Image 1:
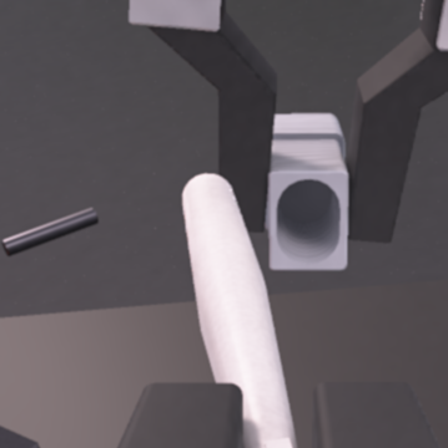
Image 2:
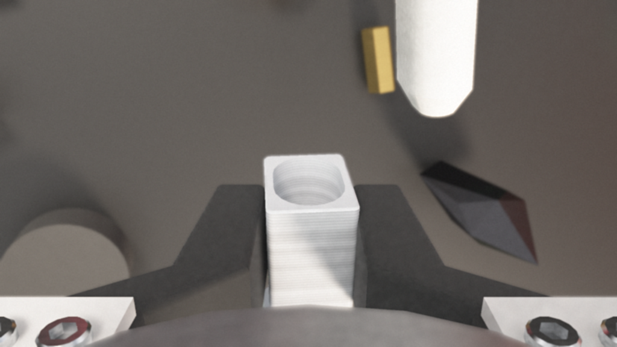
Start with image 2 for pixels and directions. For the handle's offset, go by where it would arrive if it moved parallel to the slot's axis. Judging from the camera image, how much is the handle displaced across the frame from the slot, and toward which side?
21 mm toward the right
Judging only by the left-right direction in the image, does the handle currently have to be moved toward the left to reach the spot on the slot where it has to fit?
Yes
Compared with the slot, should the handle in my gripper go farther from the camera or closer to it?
It should go farther from the camera.
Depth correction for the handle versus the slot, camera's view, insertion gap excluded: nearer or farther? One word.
farther
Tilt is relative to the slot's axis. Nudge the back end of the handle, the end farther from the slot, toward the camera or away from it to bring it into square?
Away from it
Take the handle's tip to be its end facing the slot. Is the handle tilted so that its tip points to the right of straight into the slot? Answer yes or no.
yes
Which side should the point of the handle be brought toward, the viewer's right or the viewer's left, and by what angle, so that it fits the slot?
The viewer's left, 6°
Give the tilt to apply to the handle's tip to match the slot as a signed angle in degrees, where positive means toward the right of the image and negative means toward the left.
-6°
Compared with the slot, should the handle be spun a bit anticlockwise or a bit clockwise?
clockwise
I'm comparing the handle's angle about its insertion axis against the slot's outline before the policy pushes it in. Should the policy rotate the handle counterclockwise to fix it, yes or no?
No.
